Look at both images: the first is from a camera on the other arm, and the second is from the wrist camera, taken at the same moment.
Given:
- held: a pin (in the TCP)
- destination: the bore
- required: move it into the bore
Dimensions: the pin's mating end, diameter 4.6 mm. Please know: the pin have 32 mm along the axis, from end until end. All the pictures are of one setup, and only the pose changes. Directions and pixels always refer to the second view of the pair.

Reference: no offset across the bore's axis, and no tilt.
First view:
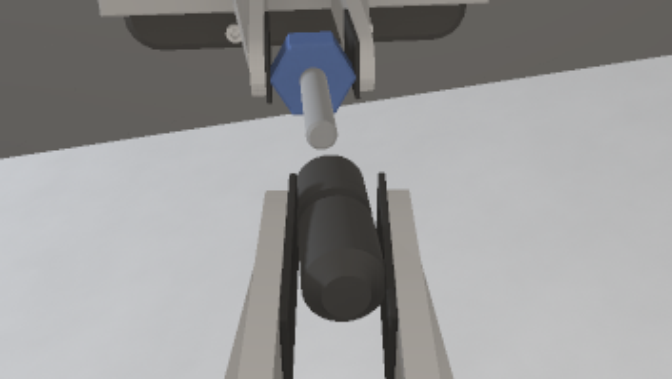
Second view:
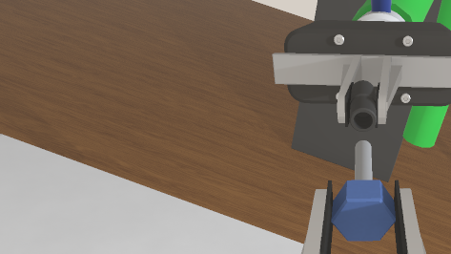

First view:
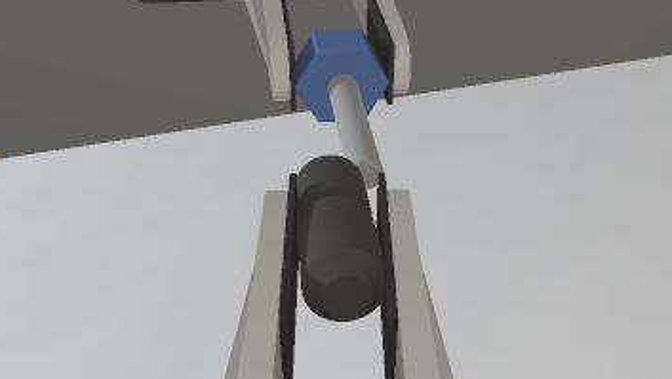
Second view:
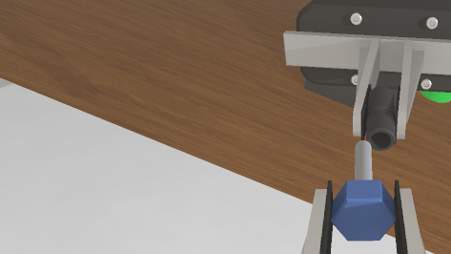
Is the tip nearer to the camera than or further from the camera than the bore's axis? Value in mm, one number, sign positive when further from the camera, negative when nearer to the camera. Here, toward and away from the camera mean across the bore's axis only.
0.4
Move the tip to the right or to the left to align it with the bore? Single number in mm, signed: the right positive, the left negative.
5.0
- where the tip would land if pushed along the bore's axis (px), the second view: (363, 140)

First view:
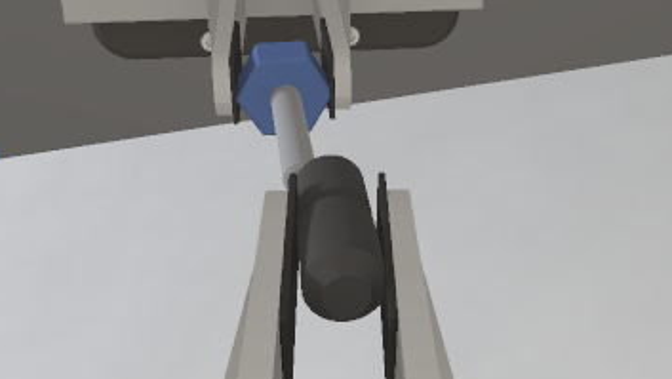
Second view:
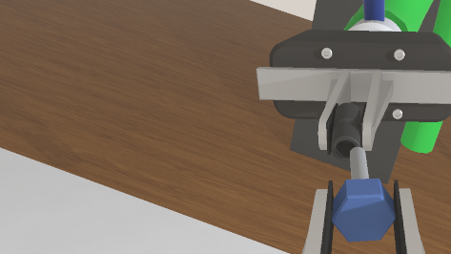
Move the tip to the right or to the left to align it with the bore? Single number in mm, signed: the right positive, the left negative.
-3.5
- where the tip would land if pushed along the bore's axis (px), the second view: (357, 149)

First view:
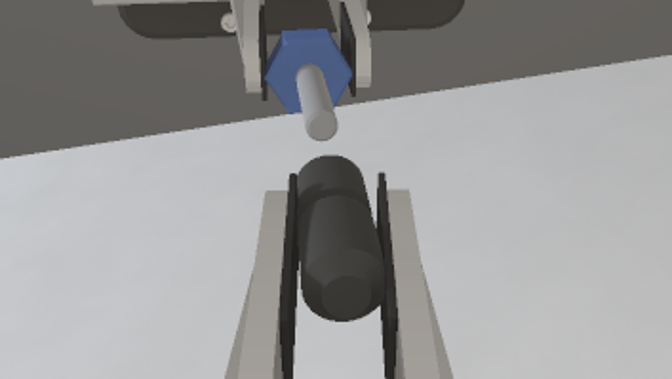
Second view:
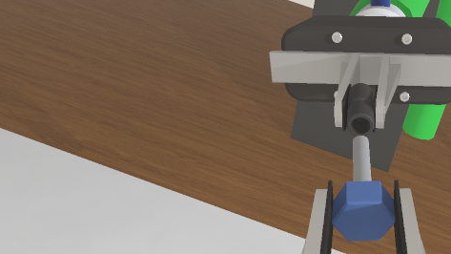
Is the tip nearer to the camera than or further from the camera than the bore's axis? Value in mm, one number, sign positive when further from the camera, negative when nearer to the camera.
-2.6
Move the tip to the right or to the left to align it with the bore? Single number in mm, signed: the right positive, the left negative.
0.0
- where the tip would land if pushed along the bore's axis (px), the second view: (360, 118)
